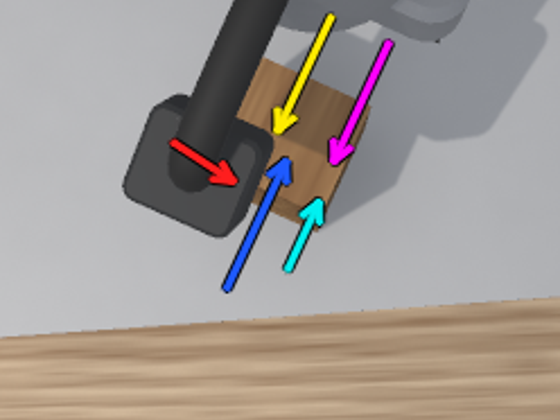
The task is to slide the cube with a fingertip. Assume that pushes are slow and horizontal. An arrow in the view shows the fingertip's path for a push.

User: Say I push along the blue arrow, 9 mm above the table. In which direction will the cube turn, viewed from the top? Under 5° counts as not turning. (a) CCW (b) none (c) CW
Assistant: b
